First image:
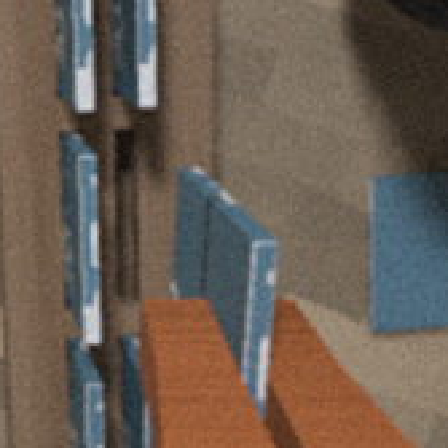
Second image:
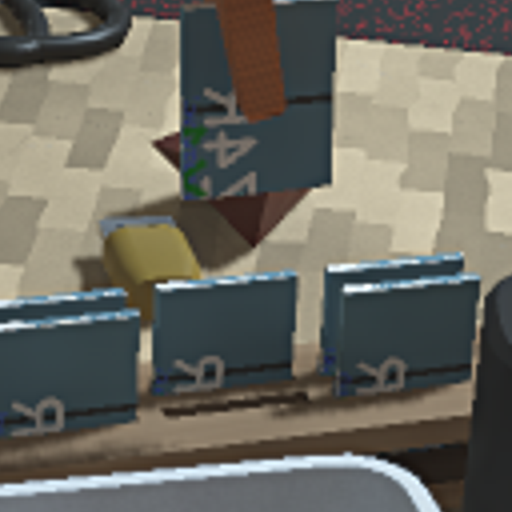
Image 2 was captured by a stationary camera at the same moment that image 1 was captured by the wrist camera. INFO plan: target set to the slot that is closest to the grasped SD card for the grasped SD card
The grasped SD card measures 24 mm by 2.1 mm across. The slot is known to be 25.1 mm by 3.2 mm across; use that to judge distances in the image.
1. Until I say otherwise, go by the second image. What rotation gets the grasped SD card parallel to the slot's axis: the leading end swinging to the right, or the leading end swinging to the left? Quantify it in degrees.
Left, 2°

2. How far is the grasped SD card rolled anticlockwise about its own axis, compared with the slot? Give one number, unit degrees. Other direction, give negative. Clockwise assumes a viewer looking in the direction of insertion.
-4

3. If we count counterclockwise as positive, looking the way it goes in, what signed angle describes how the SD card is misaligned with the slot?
-4°

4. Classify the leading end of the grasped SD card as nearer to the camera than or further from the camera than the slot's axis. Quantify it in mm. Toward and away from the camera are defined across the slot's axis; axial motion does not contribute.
Further, 0.4 mm
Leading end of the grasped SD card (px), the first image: (180, 275)
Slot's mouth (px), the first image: (127, 218)
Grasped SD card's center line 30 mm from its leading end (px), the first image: (249, 371)
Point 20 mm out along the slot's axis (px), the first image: (151, 249)
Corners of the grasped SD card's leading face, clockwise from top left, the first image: (177, 166), (197, 166), (183, 378), (165, 378)
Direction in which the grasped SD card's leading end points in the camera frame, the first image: [-0.01, -0.29, 0.96]
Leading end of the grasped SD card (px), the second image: (256, 191)
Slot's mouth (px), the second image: (236, 405)
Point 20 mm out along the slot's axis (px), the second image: (242, 296)
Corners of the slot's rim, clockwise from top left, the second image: (160, 409), (304, 391), (311, 401), (166, 418)
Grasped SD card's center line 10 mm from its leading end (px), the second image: (257, 132)
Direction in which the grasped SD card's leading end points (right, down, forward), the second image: [-0.05, 0.81, 0.59]
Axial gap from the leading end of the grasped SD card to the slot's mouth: 38.5 mm
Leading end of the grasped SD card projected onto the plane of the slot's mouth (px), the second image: (243, 404)
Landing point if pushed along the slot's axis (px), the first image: (127, 209)
